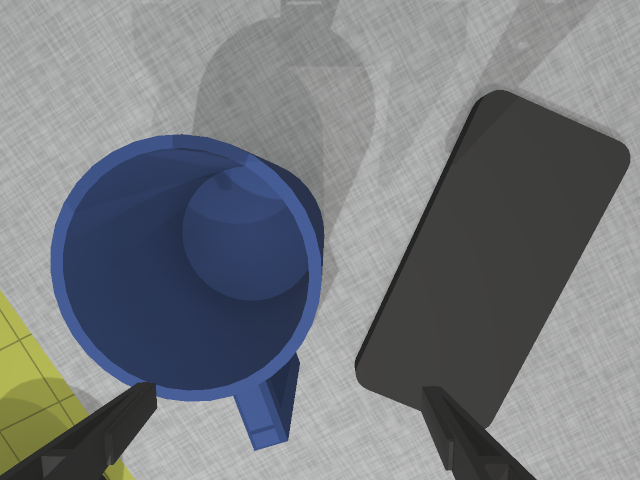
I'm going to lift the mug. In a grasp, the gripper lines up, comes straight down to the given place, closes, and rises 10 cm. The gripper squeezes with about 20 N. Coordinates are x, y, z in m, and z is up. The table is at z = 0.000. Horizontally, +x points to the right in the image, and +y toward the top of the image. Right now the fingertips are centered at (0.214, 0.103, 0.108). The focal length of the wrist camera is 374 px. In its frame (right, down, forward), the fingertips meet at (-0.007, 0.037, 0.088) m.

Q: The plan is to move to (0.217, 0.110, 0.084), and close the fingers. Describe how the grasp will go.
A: It's held firmly, and lifts cleanly.
